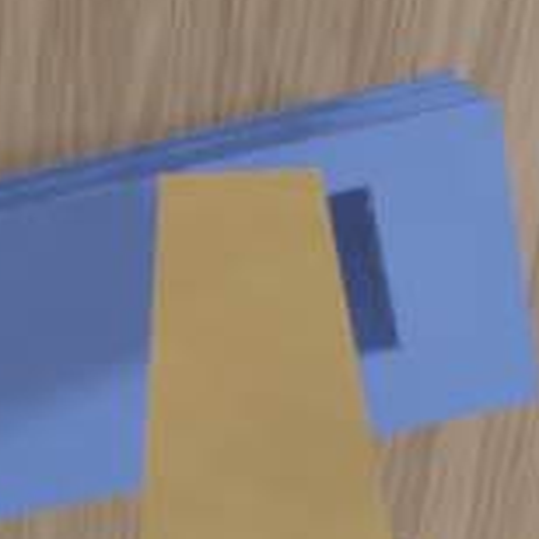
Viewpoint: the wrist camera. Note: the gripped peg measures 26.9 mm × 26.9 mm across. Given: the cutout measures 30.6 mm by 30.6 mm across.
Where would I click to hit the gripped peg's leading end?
(243, 246)

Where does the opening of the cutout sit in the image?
(302, 288)

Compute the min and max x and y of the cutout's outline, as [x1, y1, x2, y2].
[202, 187, 398, 384]

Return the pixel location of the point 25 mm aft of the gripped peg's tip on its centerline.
(247, 313)

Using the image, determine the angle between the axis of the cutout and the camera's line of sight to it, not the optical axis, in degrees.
13

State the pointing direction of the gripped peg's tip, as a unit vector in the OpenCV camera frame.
[-0.05, -0.62, 0.78]

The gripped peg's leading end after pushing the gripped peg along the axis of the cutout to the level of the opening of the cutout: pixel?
(244, 232)

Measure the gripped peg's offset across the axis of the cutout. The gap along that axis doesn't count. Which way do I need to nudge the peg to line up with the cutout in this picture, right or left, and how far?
Right, 10.6 mm

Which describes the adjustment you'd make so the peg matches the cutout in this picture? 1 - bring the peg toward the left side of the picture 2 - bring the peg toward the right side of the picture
2

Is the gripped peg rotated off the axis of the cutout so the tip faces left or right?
left

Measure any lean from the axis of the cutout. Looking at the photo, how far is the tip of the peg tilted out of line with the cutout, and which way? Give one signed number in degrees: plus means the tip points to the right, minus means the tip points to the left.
-2°

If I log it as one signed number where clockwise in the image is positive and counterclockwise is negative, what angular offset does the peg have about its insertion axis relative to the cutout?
11°

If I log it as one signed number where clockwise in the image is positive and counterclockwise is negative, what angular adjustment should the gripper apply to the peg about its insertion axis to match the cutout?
-11°

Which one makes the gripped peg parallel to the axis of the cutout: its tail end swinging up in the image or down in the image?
up

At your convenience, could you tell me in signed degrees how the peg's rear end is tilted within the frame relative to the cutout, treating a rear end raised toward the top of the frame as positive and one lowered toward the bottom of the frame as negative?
-13°

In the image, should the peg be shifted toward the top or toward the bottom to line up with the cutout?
Toward the bottom

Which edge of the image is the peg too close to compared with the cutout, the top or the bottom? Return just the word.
top
